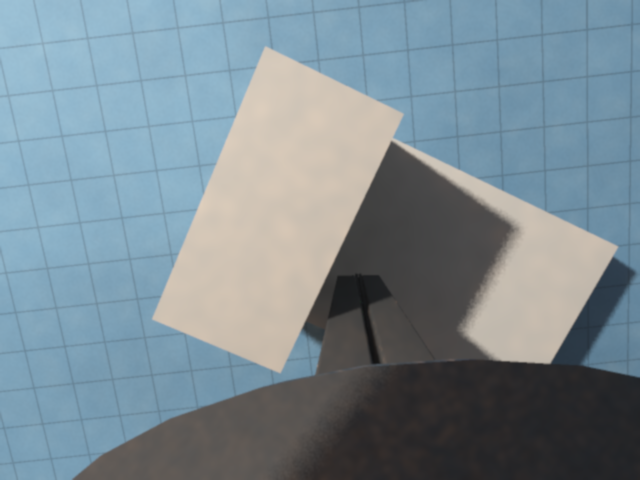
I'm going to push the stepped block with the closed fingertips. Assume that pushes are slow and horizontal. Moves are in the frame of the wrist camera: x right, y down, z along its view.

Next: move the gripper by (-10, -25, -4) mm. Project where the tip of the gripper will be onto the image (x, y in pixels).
(316, 177)

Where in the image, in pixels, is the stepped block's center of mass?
(362, 240)

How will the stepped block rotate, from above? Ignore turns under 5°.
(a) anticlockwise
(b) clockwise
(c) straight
b

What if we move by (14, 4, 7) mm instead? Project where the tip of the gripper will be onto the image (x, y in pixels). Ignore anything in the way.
(408, 301)

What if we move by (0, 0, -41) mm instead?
(383, 317)

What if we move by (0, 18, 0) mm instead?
(357, 364)

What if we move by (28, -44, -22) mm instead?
(522, 62)

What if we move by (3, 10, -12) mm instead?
(377, 339)

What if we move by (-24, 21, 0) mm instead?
(254, 373)
